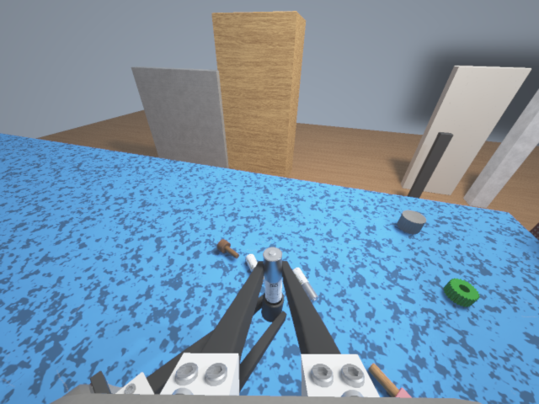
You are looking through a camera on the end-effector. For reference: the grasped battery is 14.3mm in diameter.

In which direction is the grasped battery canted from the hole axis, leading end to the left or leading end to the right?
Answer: right
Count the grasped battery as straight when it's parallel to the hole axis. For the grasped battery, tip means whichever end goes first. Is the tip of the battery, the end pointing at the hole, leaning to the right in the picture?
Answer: Yes
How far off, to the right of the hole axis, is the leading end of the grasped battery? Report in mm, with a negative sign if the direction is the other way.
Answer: -0.4
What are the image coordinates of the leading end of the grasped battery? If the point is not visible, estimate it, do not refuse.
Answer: (273, 295)
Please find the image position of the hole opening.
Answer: (273, 297)
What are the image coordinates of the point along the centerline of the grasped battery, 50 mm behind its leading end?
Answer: (272, 253)
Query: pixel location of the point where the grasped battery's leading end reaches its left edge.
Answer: (265, 294)
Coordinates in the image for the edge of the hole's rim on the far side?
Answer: (274, 289)
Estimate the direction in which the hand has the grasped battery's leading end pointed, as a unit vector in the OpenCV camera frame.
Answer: [0.02, 0.85, 0.52]
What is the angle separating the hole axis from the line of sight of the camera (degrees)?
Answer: 34.1°
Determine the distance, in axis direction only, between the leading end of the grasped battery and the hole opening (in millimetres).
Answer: 2.3 mm
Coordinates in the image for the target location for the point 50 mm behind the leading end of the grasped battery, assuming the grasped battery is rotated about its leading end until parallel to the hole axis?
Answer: (280, 253)
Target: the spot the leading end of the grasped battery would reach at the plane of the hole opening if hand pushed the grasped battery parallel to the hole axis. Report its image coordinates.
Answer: (273, 297)
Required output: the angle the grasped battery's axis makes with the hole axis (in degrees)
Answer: 6.3°
